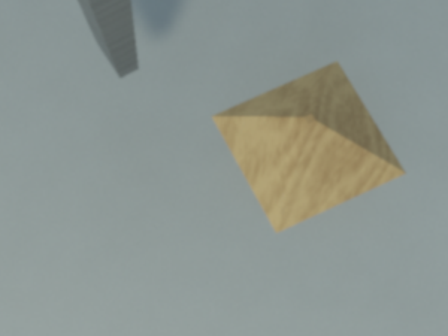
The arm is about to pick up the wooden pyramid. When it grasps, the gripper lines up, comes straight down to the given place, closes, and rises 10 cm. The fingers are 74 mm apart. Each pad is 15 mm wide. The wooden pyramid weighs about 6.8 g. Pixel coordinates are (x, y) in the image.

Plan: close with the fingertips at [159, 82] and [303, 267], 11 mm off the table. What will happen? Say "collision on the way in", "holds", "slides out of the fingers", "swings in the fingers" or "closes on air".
closes on air
